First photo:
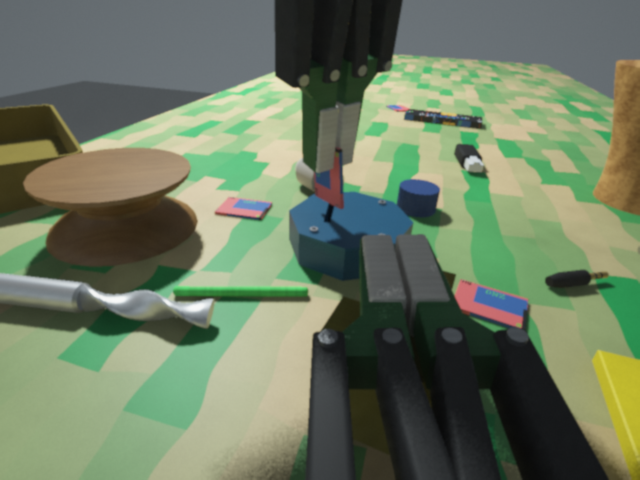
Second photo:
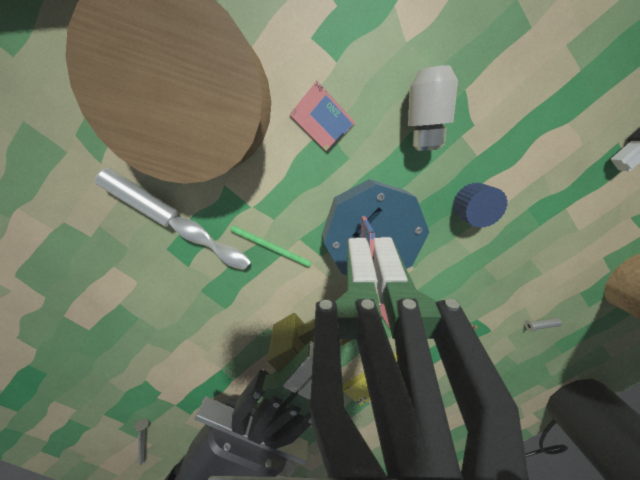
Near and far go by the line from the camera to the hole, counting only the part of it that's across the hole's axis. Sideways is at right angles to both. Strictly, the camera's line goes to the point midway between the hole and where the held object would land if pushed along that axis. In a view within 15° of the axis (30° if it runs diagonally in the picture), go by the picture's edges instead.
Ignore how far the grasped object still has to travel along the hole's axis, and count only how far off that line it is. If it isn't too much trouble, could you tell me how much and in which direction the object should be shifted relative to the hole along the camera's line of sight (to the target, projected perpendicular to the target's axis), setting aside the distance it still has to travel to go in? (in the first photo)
5.8 mm away from the camera

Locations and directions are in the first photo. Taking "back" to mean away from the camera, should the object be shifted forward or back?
back

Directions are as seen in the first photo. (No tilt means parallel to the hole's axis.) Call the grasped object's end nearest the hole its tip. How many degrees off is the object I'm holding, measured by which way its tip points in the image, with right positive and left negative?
6°

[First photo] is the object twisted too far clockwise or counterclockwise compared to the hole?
counterclockwise

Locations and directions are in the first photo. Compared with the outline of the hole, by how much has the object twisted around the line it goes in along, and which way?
Anticlockwise, 42°.
